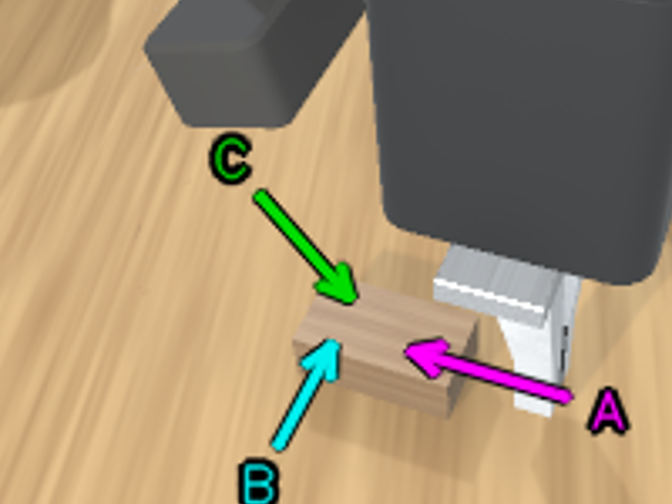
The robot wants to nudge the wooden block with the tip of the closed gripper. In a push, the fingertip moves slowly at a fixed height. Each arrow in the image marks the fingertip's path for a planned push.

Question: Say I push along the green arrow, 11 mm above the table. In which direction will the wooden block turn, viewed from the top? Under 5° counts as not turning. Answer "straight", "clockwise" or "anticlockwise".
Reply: straight
